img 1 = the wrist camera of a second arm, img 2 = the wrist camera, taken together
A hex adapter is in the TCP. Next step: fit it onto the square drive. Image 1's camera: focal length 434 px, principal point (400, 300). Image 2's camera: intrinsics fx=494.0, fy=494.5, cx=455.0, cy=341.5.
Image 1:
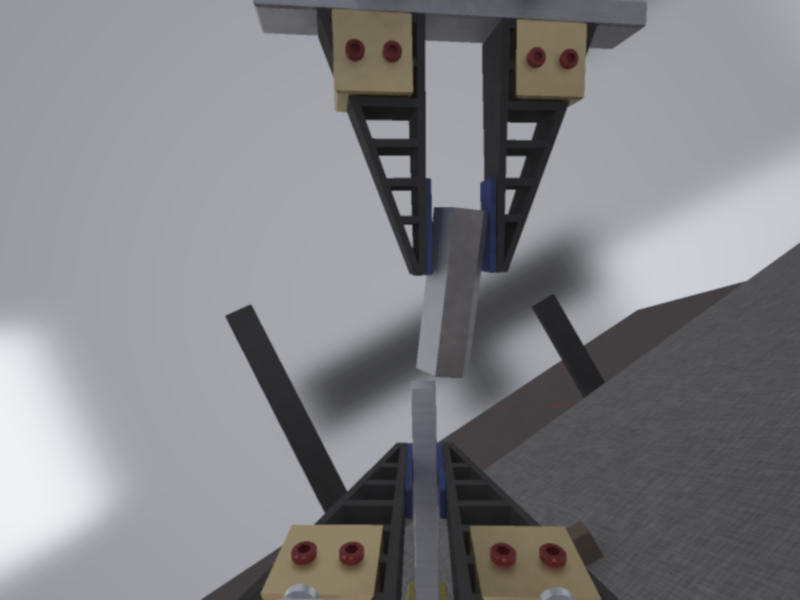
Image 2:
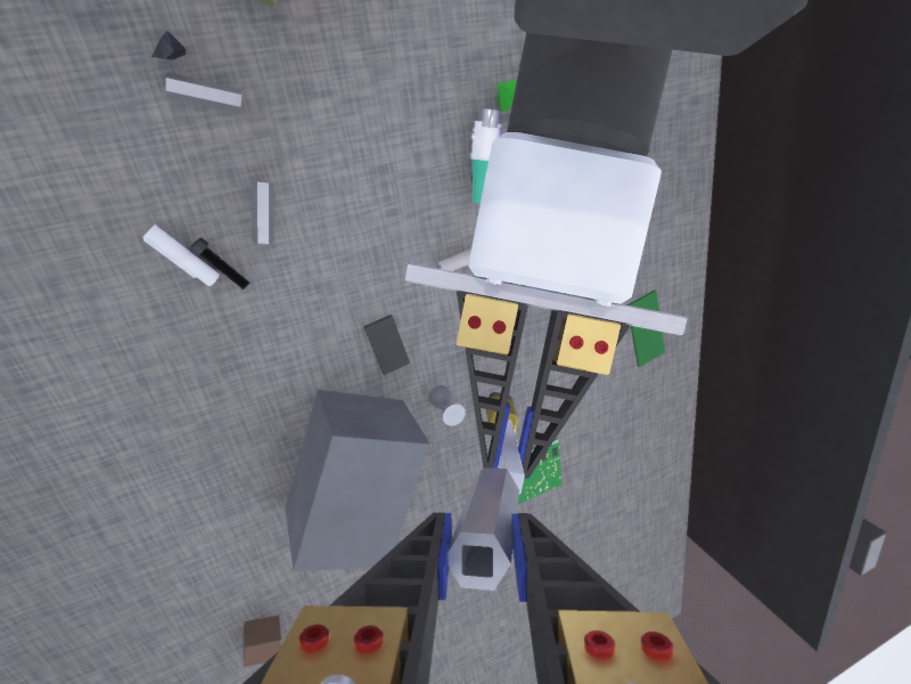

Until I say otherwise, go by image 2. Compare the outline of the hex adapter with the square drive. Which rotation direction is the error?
Counterclockwise
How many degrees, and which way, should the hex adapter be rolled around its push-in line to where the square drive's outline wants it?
12° clockwise.
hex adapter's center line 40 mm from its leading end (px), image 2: (478, 557)
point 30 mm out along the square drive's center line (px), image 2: (520, 531)
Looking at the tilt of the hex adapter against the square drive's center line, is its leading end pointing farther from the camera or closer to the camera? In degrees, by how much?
farther, 3°
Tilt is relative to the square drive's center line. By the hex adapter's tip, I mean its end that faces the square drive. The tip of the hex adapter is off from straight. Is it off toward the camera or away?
away
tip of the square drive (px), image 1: (423, 384)
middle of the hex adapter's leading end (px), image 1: (442, 370)
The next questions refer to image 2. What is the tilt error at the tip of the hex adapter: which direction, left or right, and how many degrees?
Right, 7°
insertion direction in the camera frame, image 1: [0.03, 0.99, 0.14]
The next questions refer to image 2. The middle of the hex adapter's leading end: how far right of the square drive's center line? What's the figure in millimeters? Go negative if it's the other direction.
-5.3
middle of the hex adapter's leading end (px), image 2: (495, 488)
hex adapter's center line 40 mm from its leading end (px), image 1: (460, 216)
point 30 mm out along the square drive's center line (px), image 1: (421, 269)
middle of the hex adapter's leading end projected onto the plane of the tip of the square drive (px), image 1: (442, 382)
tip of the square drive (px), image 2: (512, 482)
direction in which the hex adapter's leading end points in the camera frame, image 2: [0.17, -0.08, 0.98]
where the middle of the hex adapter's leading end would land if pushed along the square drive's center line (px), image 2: (494, 483)
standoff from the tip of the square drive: 3.4 mm
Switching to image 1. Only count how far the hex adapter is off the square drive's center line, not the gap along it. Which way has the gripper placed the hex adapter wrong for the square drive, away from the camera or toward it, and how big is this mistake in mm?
Away from the camera, 1.6 mm.
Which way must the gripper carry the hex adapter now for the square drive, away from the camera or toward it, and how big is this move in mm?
Toward the camera, 1.6 mm.
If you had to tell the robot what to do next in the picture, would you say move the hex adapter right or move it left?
I'd say move it left.
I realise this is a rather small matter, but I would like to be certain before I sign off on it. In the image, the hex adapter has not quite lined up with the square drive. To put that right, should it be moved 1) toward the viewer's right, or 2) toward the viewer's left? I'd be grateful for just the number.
2
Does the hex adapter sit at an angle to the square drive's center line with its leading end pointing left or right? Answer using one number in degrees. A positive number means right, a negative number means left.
-7
